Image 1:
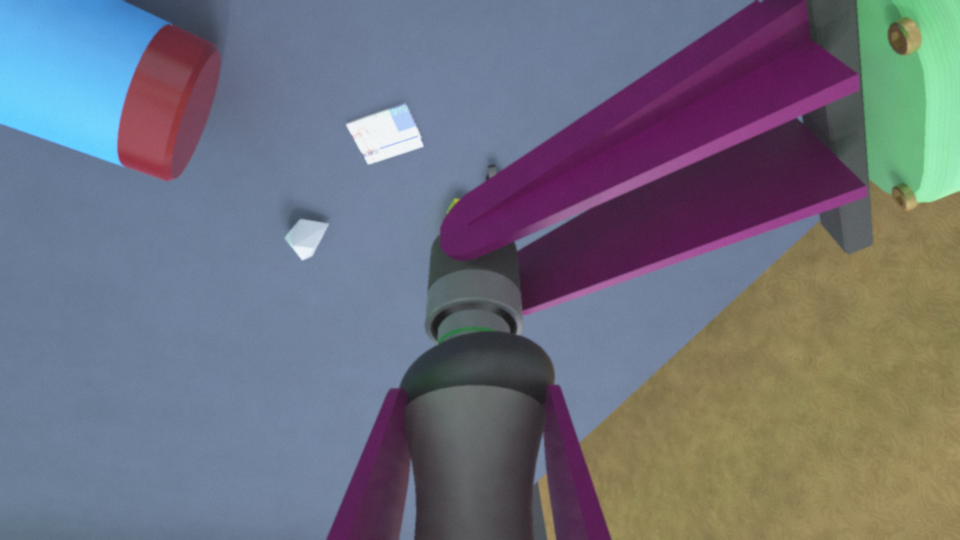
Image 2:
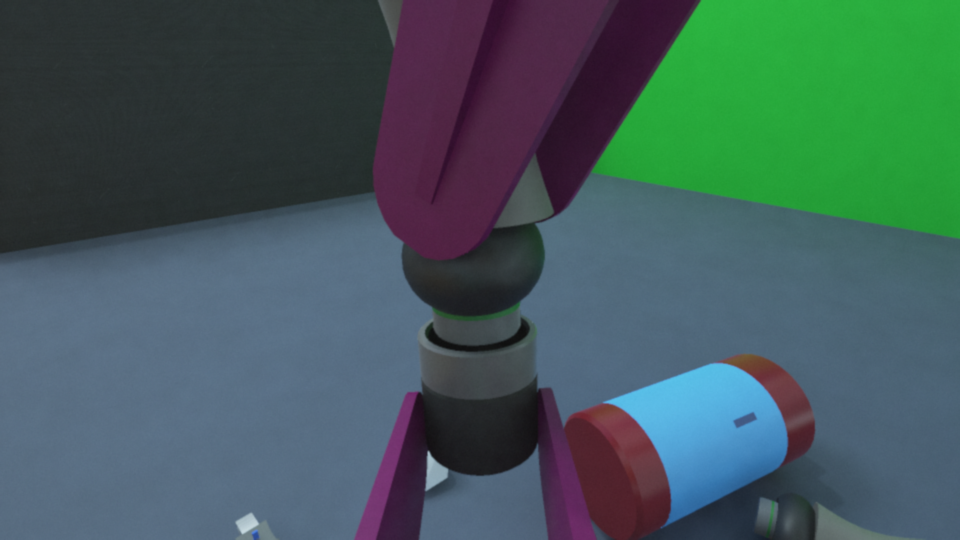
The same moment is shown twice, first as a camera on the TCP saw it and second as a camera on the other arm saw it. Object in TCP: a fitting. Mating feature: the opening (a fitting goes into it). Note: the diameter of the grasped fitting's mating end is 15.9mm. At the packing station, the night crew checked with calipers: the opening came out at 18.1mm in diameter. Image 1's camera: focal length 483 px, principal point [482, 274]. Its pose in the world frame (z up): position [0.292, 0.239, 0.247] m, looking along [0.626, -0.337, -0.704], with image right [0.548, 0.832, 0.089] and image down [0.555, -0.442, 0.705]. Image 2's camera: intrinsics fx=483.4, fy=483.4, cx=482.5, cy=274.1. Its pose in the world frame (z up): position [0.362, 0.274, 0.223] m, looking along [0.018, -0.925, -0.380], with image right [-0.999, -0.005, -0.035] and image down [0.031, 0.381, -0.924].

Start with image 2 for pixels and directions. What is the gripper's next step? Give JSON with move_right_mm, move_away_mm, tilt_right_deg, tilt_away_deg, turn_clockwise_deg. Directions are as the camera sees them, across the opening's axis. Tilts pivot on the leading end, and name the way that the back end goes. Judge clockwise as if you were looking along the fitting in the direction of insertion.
{"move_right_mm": 0.0, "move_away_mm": 0.0, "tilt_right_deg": 0, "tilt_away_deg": 0, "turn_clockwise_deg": 0}

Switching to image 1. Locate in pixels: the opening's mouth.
[474, 329]

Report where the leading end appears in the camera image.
[474, 330]

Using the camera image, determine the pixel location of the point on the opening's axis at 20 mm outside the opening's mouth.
[474, 414]

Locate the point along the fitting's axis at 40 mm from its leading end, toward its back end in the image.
[474, 528]

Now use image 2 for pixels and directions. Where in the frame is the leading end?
[477, 327]

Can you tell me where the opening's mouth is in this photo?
[477, 328]

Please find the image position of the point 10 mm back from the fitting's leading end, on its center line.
[474, 275]

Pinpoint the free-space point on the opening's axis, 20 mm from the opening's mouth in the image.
[472, 220]

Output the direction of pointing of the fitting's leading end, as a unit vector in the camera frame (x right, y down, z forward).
[0.04, 0.96, 0.29]

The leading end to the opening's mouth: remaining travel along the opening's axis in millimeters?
0.2 mm

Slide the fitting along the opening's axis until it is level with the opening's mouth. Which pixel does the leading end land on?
[477, 328]

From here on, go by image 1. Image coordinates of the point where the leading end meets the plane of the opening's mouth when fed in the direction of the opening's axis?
[474, 329]
